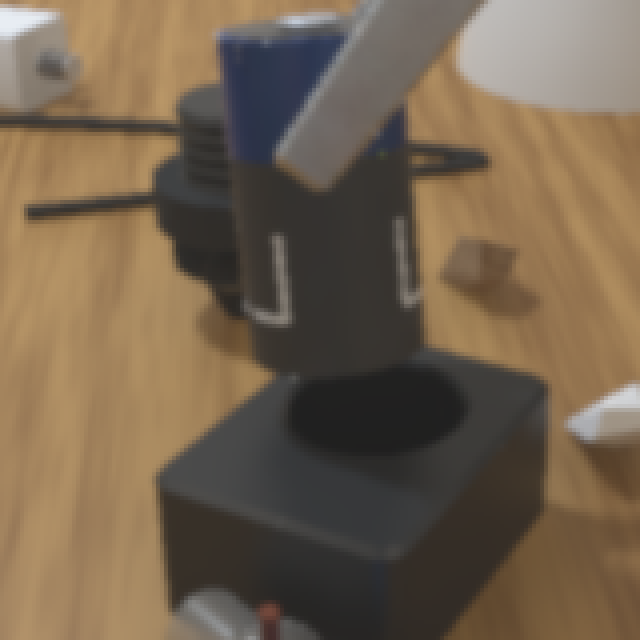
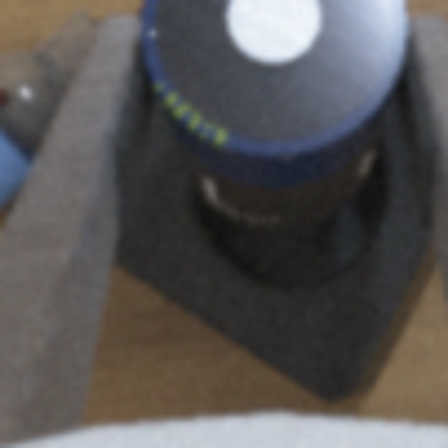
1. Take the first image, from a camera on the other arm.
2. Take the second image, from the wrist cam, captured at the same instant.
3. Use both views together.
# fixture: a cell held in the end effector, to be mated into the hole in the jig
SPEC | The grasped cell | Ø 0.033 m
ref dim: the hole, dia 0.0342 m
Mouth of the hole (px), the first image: (376, 403)
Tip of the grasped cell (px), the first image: (339, 347)
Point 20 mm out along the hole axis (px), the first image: (374, 313)
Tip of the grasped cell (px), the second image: (276, 127)
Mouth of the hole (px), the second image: (287, 178)
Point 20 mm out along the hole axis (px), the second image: (265, 164)
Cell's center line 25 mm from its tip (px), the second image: (275, 90)
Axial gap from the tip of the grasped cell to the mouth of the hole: 12.4 mm
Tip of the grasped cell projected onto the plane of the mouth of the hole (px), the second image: (289, 138)
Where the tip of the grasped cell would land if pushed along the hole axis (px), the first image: (341, 403)

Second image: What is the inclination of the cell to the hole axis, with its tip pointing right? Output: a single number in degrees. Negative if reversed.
-10

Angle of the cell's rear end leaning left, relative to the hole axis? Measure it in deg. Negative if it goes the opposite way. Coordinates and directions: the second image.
-10

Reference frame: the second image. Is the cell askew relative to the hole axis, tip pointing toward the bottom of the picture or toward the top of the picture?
Down

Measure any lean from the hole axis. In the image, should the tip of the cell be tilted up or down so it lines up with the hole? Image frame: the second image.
up

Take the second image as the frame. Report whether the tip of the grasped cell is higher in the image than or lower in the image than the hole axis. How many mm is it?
6.8 mm higher

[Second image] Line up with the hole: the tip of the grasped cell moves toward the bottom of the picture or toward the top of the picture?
Down

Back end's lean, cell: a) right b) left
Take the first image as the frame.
b

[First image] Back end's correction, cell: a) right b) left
a

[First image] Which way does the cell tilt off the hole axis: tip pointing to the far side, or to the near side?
Near side

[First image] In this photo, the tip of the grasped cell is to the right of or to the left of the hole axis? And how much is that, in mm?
6.7 mm left
